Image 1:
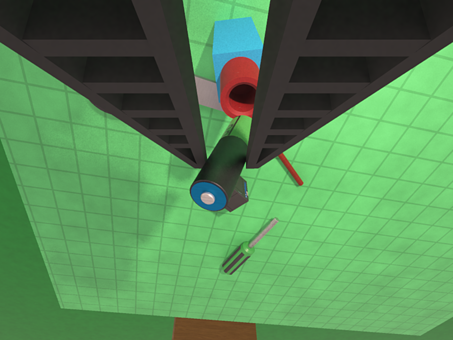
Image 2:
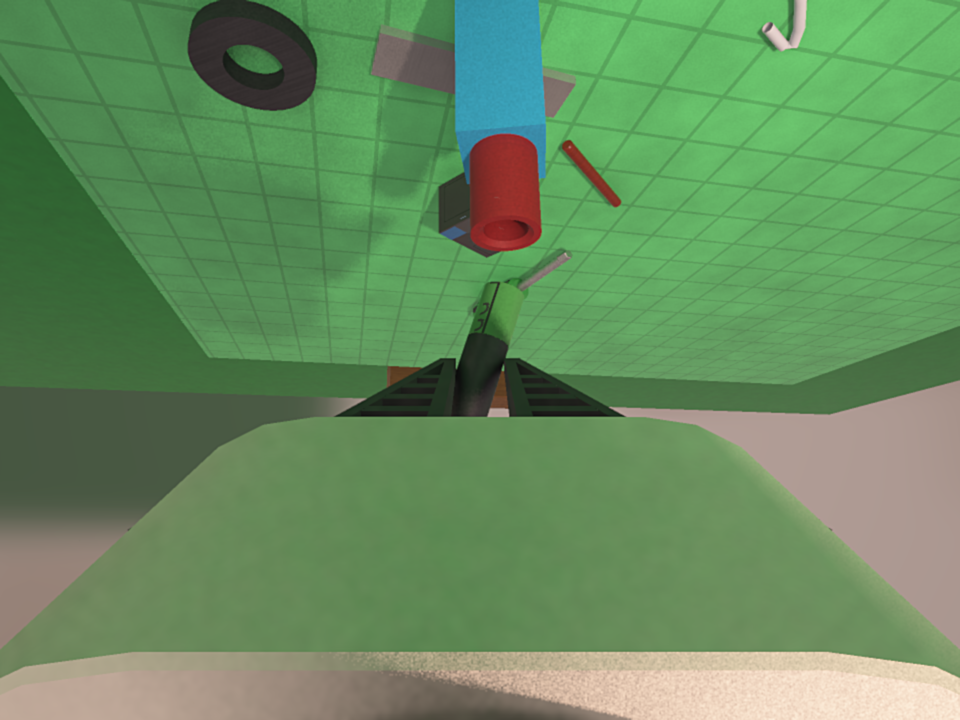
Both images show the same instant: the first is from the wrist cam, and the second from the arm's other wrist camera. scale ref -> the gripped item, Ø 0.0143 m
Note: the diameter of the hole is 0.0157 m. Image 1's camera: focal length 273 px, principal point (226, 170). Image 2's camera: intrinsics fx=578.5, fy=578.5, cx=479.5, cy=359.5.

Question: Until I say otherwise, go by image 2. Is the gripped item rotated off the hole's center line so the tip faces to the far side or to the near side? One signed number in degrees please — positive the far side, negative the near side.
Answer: +3
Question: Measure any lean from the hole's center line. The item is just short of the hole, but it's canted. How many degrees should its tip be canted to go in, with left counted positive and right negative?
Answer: +18°
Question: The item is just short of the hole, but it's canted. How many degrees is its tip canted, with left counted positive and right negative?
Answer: -18°
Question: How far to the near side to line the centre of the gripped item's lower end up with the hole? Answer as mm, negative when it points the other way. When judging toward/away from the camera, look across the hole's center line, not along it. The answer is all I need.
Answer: +6
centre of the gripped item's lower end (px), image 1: (243, 128)
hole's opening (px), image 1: (243, 100)
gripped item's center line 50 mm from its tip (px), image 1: (208, 196)
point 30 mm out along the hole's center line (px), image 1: (248, 130)
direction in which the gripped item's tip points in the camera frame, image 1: [0.29, -0.59, 0.76]
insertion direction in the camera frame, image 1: [-0.02, -0.64, 0.77]
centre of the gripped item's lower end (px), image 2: (504, 291)
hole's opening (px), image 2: (506, 234)
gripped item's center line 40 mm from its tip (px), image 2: (469, 399)
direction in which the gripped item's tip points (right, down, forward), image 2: [0.29, -0.90, 0.31]
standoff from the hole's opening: 19 mm
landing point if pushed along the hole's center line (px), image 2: (502, 243)
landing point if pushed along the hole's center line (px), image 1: (241, 110)
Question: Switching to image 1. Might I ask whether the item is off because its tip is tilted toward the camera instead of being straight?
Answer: No
